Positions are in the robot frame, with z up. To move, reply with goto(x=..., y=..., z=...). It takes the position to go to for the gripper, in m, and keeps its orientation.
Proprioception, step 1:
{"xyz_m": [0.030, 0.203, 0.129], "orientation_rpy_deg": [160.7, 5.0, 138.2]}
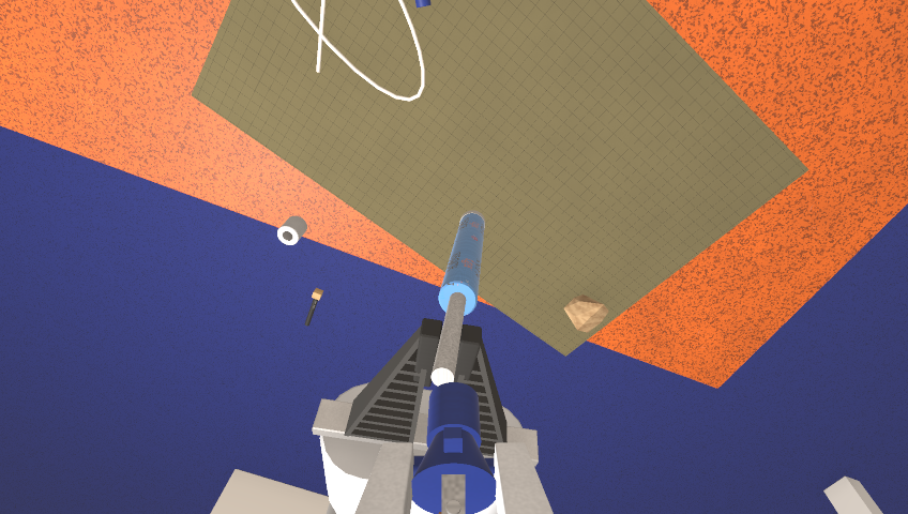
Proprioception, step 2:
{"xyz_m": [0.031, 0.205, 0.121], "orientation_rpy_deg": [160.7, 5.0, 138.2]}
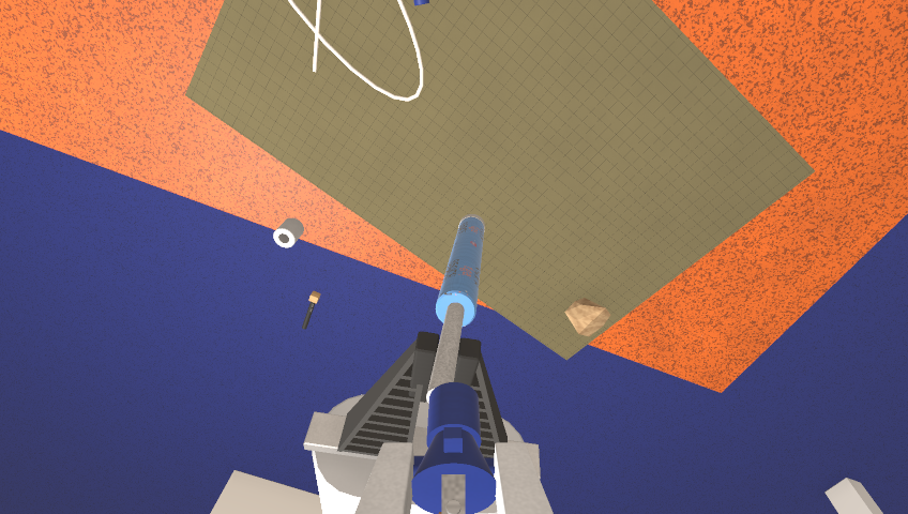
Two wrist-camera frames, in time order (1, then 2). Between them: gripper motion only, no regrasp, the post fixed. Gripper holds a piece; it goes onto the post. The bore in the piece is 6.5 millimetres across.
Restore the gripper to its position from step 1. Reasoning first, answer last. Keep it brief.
Now at [0.031, 0.205, 0.121]
Move by [-0.001, -0.002, 0.008]
x: 0.031 - 0.001 = 0.030
y: 0.205 - 0.002 = 0.203
z: 0.121 + 0.008 = 0.129
Answer: goto(x=0.030, y=0.203, z=0.129)
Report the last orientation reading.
[160.7, 5.0, 138.2]
